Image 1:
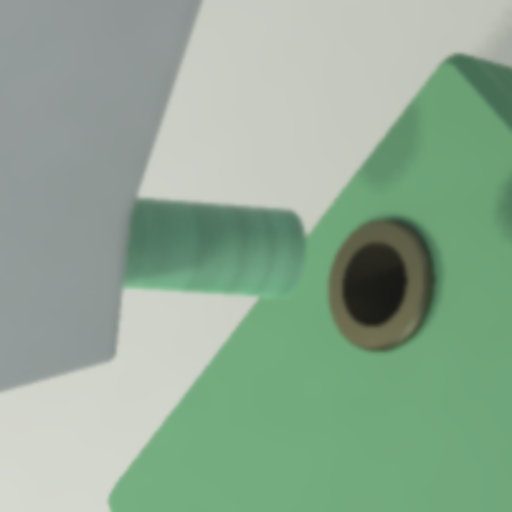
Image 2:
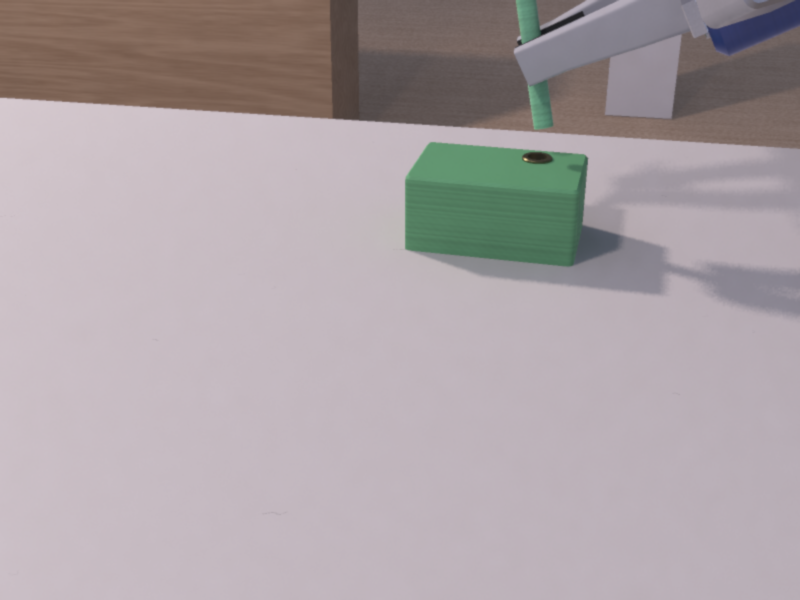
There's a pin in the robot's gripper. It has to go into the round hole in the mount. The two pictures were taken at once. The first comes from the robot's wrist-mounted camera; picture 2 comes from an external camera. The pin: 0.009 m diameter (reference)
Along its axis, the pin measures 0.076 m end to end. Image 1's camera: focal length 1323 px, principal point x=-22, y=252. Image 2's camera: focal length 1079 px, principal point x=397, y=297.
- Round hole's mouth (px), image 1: x=373, y=284
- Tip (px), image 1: x=284, y=253
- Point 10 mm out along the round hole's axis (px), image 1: x=304, y=273
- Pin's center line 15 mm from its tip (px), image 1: x=145, y=243
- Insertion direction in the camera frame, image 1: [0.86, 0.12, 0.49]
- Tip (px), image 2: x=543, y=127
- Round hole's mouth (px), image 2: x=537, y=156
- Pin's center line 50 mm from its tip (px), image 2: x=528, y=16
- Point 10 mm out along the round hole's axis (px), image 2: x=538, y=135
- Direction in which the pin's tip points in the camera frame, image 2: [0.17, 0.95, 0.26]
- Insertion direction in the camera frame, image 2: [0.00, 0.89, 0.45]
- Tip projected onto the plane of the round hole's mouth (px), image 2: x=541, y=156
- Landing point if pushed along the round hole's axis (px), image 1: x=385, y=269
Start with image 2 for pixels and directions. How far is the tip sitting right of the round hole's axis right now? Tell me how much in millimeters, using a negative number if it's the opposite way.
+2
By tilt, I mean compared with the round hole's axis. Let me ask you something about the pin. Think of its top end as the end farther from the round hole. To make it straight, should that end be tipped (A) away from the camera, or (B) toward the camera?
B
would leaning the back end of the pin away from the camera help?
no
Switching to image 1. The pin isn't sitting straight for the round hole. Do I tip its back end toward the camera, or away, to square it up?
Toward
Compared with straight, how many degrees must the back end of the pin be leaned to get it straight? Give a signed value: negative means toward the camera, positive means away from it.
-15°
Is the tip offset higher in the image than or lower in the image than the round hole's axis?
Higher
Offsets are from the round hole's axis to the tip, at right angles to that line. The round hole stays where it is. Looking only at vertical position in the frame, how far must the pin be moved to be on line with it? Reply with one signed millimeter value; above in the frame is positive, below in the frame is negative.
-2 mm
